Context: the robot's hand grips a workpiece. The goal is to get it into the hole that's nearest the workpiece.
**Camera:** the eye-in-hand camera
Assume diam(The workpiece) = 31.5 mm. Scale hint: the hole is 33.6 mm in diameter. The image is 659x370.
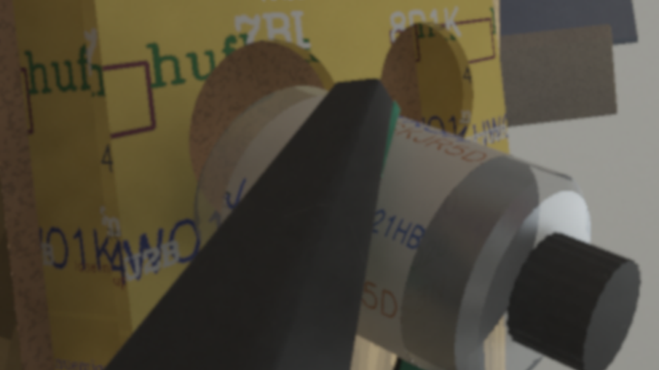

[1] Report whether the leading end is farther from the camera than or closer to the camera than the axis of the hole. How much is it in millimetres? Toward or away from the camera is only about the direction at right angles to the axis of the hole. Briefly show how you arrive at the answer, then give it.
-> Leading end at [273, 173], hole at [274, 132]
Gap along the axis ≈ 6.1 mm
Pushed straight in, it lands at [248, 173]
Its miss has a component of 24.4 px closer to the camera
Scale that way ≈ 4.74 px/mm
Offset = 24.4 / 4.74 = 5.1 mm
=> Closer, 5.1 mm
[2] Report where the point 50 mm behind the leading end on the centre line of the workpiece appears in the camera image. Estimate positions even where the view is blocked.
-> [514, 275]
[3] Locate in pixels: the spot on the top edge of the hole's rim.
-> [279, 39]
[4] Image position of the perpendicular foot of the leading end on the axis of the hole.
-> [300, 131]
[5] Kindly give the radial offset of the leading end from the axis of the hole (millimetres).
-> 8.8 mm
